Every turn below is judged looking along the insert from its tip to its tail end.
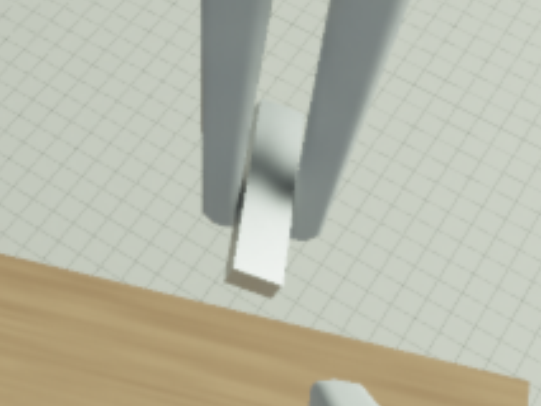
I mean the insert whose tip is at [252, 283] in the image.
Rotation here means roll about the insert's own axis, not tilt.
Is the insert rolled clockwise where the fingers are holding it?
yes

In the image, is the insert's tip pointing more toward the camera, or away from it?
toward
